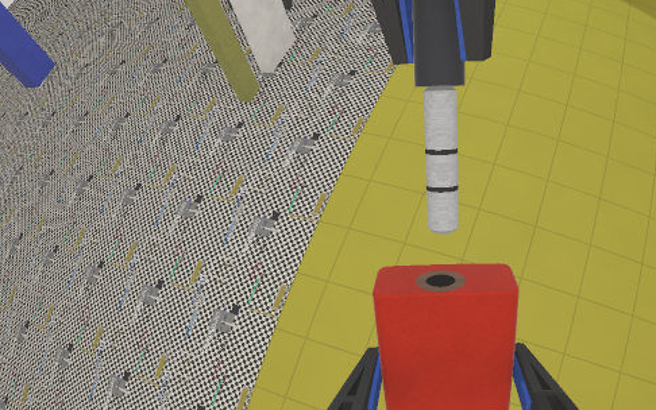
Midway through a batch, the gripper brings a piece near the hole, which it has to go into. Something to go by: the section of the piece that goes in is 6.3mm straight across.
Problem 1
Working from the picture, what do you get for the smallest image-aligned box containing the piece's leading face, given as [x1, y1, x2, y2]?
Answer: [432, 227, 454, 234]
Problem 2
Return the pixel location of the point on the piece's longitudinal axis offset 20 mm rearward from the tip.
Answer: (441, 135)
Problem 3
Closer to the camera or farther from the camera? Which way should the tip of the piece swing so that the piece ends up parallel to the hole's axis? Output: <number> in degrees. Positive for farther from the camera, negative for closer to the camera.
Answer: +1
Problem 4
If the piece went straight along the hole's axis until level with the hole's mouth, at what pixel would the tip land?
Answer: (444, 293)
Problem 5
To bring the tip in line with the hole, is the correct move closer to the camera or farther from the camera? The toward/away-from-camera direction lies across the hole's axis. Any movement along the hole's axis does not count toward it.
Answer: farther
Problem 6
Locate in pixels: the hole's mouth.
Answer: (440, 280)
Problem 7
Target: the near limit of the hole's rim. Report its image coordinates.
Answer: (440, 287)
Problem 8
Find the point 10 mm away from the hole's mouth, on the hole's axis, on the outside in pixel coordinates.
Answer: (439, 240)
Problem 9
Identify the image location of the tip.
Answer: (443, 230)
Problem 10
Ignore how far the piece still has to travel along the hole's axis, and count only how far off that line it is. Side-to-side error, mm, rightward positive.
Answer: 1 mm
